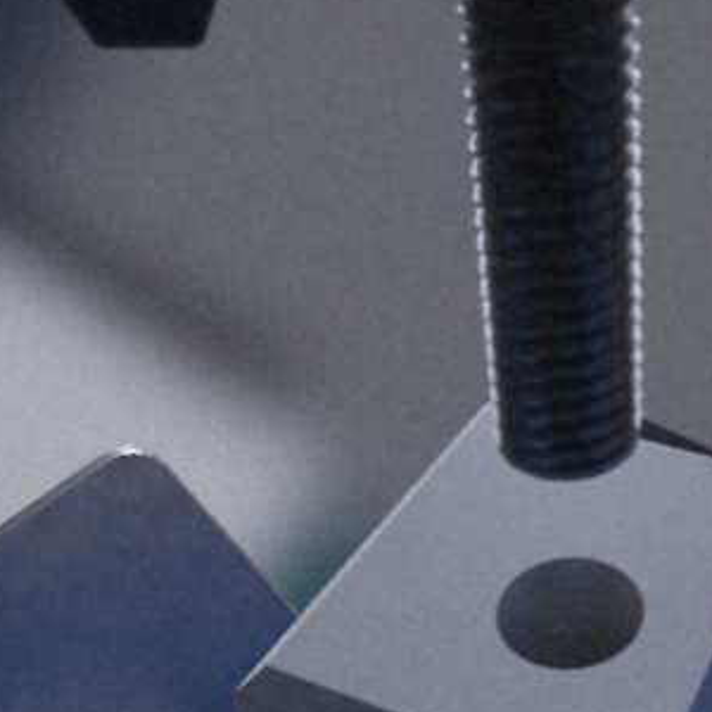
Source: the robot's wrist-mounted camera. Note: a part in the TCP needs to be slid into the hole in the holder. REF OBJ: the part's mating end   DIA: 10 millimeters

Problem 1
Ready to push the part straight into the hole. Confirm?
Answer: Yes. It's lined up and straight, so push it straight in.
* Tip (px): (568, 438)
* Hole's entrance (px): (570, 610)
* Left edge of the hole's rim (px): (495, 614)
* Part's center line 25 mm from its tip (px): (552, 86)
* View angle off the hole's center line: 44 degrees
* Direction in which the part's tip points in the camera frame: [0.01, 0.88, 0.47]
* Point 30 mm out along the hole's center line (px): (555, 254)
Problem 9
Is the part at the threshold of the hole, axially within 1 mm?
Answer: No
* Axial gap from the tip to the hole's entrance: 15.9 mm
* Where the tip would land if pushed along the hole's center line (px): (575, 610)
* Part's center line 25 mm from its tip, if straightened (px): (554, 86)
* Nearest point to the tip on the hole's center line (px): (562, 437)
